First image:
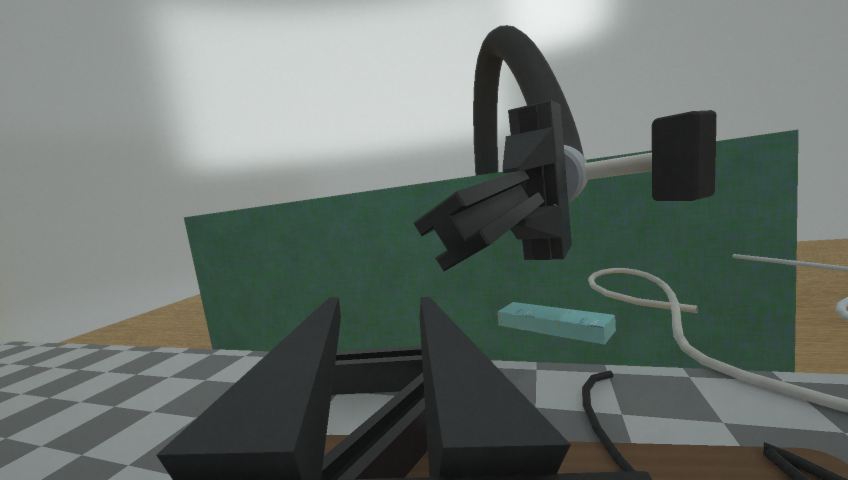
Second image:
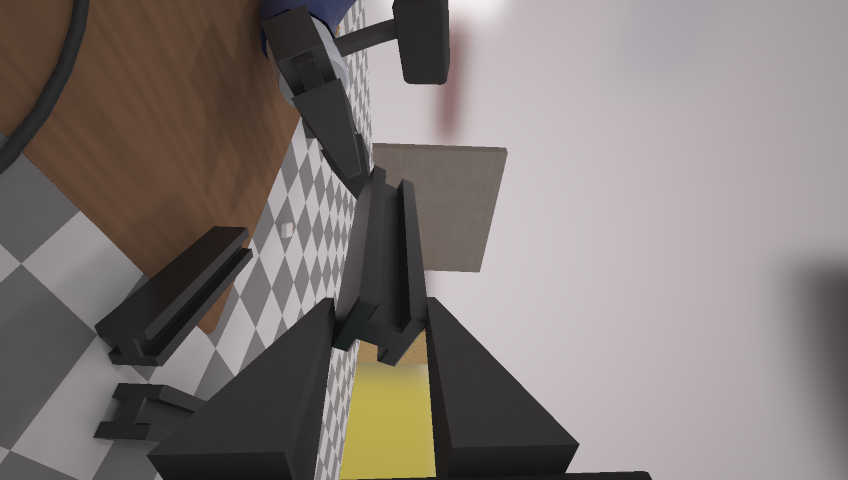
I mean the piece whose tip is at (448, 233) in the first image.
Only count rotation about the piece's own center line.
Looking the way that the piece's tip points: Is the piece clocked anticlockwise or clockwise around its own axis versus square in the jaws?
Clockwise
